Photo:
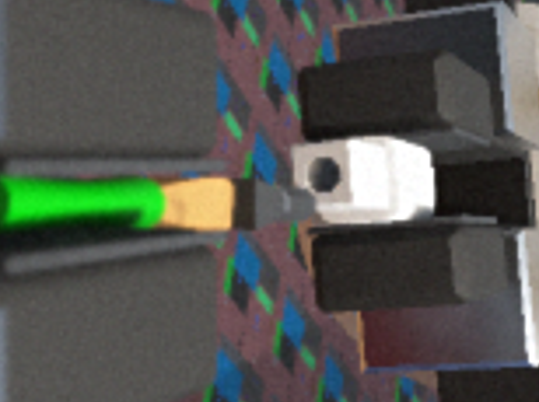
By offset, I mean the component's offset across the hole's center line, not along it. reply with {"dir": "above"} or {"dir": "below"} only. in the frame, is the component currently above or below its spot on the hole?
{"dir": "below"}
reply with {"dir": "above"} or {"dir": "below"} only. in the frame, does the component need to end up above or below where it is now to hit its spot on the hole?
{"dir": "above"}
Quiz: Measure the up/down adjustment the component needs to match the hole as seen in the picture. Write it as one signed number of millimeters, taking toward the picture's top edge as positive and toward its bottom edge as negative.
+3 mm
